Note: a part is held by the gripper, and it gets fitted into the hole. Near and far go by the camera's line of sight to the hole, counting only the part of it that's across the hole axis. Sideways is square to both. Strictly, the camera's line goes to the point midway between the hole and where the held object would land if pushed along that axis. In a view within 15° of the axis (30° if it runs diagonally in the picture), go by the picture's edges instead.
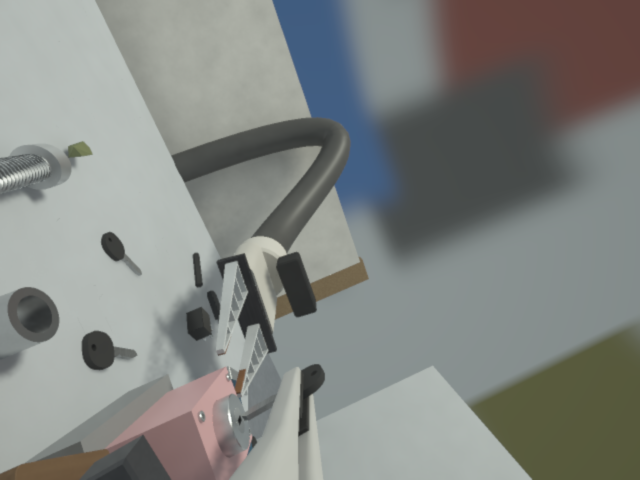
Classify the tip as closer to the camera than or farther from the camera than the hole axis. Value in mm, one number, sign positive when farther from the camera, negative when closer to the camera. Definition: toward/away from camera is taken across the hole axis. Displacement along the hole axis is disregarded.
1.1
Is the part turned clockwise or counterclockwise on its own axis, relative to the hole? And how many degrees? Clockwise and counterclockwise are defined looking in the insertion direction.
Unclear from this view: probably between 4 degrees counterclockwise and 39 degrees counterclockwise. A closer look or another angle would help.
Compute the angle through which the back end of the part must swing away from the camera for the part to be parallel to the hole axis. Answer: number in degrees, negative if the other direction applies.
9
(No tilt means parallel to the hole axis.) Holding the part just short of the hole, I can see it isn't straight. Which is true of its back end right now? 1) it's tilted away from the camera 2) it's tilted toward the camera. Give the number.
2
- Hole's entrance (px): (239, 420)
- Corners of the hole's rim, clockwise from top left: (239, 414), (241, 420), (239, 426), (237, 420)
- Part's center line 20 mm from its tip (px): (278, 397)
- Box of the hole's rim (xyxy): [237, 414, 241, 426]
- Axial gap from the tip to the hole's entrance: 1.8 mm
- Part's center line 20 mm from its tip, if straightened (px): (280, 400)
